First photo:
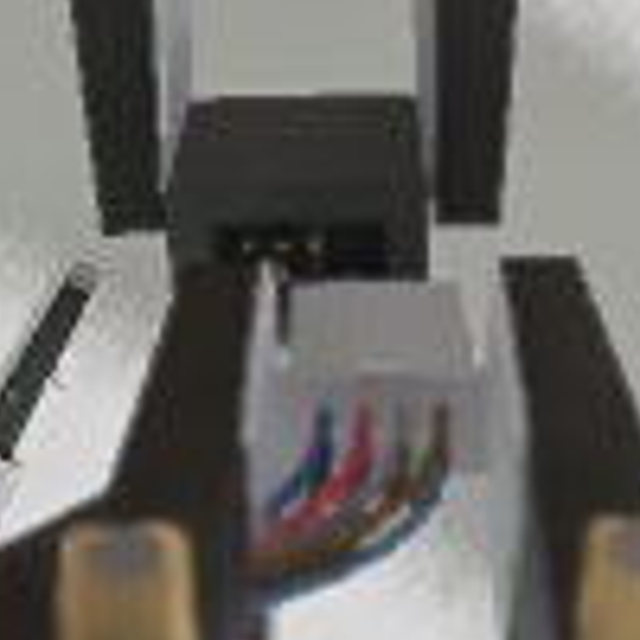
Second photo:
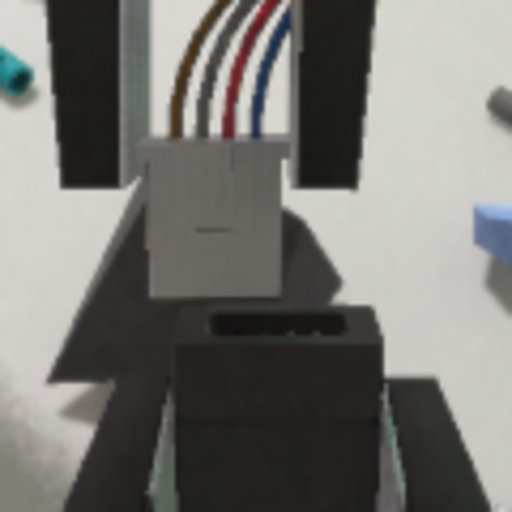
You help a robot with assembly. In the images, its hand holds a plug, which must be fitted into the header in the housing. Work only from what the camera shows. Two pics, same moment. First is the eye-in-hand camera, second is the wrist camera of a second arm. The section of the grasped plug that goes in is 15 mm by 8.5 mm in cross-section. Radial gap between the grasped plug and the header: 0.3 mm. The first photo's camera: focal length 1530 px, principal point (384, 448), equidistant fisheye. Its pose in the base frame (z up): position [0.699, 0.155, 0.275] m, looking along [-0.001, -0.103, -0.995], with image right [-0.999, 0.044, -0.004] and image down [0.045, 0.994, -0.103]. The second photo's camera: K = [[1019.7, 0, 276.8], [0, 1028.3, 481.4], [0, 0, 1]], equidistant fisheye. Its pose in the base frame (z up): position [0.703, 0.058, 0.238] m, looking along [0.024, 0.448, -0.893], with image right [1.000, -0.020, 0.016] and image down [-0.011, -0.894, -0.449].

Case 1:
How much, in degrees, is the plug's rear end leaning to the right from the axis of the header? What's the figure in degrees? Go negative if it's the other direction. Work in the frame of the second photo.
0

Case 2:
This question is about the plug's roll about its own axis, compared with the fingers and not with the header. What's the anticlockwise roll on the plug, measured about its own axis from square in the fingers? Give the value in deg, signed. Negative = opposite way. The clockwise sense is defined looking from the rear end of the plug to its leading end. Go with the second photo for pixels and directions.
0

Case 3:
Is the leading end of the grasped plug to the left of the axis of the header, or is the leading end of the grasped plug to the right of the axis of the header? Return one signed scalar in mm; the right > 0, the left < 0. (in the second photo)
-7

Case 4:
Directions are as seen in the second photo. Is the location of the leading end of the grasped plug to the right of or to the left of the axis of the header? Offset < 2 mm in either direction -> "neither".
left

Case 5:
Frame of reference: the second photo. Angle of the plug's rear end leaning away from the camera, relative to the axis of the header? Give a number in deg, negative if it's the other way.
0

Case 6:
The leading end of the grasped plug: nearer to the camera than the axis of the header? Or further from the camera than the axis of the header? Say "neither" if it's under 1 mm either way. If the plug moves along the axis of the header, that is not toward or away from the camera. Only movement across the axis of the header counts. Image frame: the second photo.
further

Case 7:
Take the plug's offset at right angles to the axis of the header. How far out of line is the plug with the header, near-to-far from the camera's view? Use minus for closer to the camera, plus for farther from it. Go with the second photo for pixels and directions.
+4 mm
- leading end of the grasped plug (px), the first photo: (379, 323)
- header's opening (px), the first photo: (298, 268)
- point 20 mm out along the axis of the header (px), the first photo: (292, 381)
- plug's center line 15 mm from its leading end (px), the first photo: (383, 412)
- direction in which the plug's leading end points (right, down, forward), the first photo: [-0.02, -0.54, 0.84]
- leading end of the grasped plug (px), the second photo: (217, 290)
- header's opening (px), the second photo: (277, 322)
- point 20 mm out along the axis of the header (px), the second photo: (277, 145)
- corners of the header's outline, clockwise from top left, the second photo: (210, 312), (343, 312), (349, 334), (205, 334)
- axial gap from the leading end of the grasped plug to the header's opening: 3 mm
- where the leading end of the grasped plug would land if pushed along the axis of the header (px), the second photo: (217, 313)
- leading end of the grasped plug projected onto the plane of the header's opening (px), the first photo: (378, 308)
